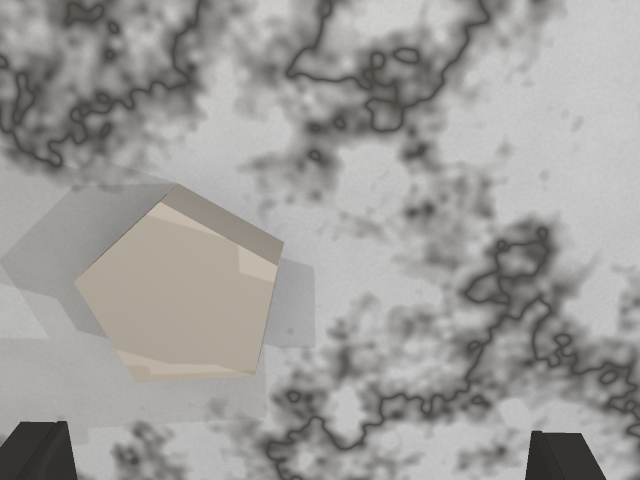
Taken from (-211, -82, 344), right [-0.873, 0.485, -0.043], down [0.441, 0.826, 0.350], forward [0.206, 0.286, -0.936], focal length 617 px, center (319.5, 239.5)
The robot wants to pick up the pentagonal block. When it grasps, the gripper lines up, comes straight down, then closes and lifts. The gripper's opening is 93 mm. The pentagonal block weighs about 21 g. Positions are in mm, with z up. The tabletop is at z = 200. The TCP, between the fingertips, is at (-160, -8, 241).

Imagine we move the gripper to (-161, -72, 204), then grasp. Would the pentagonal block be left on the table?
Yes.

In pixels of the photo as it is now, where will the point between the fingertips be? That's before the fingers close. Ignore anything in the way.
(179, 159)
